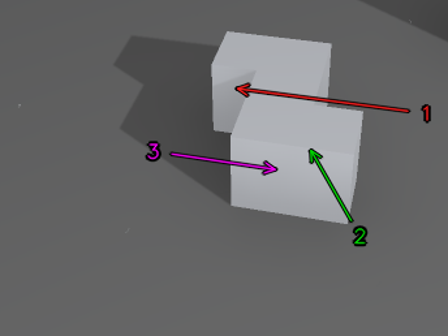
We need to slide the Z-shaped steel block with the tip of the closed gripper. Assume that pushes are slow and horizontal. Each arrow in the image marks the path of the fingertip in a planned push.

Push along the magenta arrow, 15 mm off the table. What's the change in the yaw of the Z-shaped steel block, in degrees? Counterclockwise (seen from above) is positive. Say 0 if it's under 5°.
32
